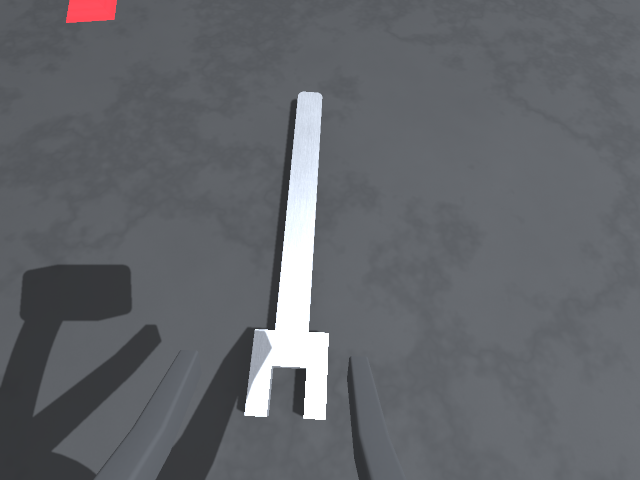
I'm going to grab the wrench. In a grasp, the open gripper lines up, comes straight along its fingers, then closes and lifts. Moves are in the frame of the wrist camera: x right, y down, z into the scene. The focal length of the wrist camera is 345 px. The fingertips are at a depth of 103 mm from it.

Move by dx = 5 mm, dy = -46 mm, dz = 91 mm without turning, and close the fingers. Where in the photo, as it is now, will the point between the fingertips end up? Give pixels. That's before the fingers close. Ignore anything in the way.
[304, 224]

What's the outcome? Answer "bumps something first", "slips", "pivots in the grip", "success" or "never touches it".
success
